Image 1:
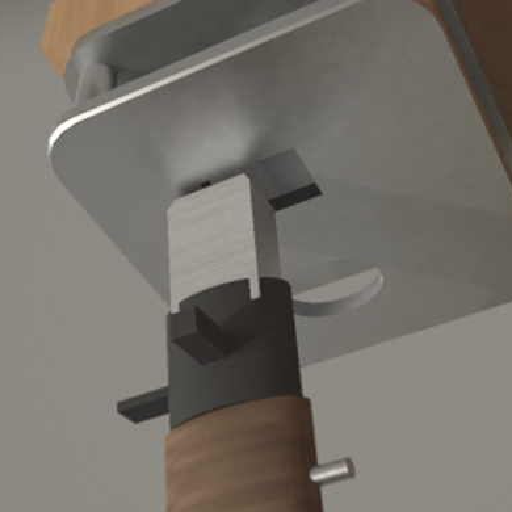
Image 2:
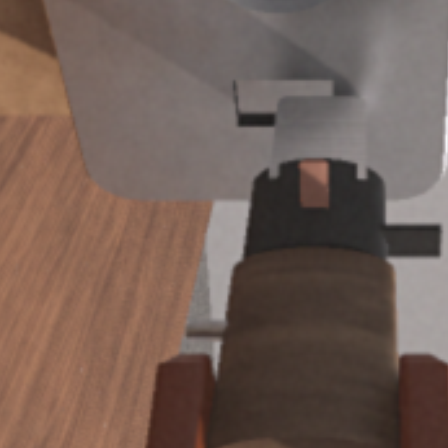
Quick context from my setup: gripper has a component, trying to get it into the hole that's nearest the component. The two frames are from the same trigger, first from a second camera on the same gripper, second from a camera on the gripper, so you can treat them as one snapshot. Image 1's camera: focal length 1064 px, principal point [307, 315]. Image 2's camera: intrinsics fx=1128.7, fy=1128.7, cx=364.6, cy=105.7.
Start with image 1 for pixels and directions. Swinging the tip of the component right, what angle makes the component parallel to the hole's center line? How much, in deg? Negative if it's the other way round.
5
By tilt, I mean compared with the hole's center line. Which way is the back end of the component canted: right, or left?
It's canted right.
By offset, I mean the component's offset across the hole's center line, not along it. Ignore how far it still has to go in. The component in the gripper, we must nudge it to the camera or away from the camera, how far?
To the camera, 1.4 mm.
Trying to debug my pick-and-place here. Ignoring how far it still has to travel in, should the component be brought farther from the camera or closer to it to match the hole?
Closer
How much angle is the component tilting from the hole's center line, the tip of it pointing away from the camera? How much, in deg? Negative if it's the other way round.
-9
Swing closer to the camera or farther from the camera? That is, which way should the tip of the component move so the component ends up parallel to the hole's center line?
farther
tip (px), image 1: [220, 199]
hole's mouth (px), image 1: [261, 189]
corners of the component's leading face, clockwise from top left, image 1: [174, 200], [244, 173], [265, 199], [198, 224]
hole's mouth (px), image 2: [284, 103]
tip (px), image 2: [323, 114]
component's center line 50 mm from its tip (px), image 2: [306, 391]
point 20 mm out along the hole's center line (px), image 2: [275, 214]
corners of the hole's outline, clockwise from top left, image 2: [232, 80], [332, 80], [334, 126], [237, 126]
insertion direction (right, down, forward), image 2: [0.00, -0.69, 0.73]
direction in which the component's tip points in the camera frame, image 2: [0.00, -0.55, 0.84]
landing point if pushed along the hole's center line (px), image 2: [323, 111]
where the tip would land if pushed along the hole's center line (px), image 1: [220, 196]
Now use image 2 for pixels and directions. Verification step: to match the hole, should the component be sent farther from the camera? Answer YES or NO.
NO
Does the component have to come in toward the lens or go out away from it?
in
